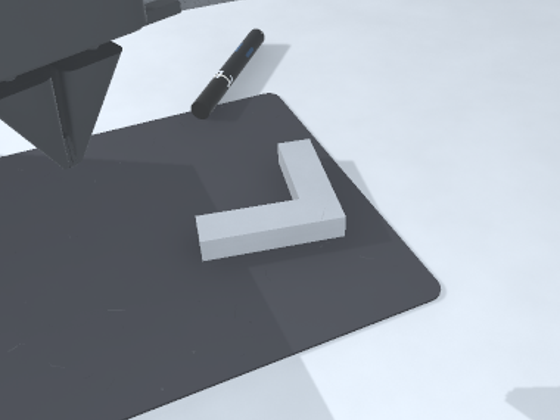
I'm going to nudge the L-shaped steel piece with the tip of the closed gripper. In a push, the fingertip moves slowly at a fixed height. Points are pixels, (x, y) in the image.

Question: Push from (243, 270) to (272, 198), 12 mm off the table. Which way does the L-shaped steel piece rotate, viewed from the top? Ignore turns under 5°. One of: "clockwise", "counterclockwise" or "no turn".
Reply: clockwise
